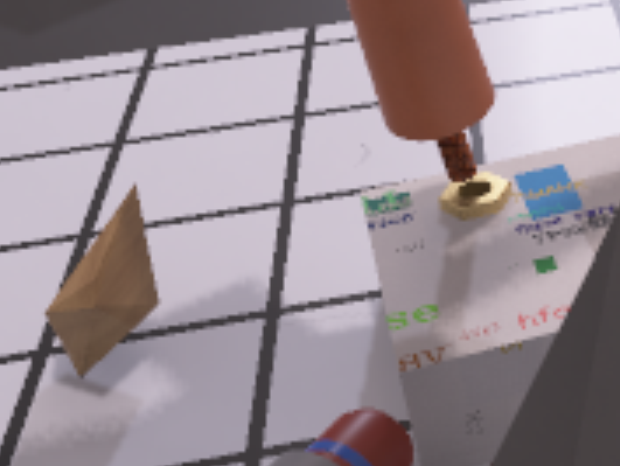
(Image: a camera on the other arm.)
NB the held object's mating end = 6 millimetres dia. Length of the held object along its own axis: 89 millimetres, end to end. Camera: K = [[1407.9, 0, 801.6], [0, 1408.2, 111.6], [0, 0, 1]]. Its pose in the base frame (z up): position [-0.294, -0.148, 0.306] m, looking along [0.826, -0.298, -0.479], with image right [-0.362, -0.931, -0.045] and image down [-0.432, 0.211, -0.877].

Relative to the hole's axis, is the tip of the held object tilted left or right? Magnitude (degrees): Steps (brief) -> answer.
Tip at [462, 174]
30 mm back along its center line: [422, 54]
If it were straight, that would be at [437, 40]
The difference has a component of 17.5 px left
At about 5.41 px/mm, that's 17.5 / 5.41 = 3.2 mm
Its top leans asin(3.2 / 30) = 6° that way, so its tip points right
Answer: right, 6°
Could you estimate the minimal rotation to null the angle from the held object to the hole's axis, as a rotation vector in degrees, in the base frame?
[7, 7, 0]
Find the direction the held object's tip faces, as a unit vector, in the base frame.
[0.13, -0.12, -0.98]
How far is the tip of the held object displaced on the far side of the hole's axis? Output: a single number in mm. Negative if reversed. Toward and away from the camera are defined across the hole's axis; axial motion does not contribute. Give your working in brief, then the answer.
Tip at [462, 174], hole at [474, 189]
Gap along the axis ≈ 2.4 mm
Pushed straight in, it lands at [464, 184]
Its miss has a component of 6.9 px away from the camera
Scale that way ≈ 2.47 px/mm
Offset = 6.9 / 2.47 = 2.8 mm
Answer: 2.8
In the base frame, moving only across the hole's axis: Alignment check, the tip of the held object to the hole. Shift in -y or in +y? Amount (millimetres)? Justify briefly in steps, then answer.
Move right ≈ 1.7 mm, along [-0.08, -1.00, 0.00]
Move away from the camera ≈ -2.8 mm, along [1.00, -0.08, 0.00]
y: 1.7 × -1.0 + -2.8 × -0.08 = -1.5 mm
Answer: -y, 1.5 mm
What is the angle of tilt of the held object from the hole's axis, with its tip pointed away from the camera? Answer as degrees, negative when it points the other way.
8
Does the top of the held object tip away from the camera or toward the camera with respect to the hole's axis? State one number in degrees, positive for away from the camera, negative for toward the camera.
-8
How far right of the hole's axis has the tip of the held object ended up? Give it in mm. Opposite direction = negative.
-1.7
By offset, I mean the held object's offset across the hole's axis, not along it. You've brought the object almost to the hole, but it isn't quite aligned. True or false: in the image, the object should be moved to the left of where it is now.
False
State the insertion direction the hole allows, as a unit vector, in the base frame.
[0.00, 0.00, -1.00]
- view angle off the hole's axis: 60°
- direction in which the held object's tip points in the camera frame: [0.11, 0.78, 0.61]
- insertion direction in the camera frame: [0.05, 0.88, 0.48]
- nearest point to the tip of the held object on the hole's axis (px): [472, 179]
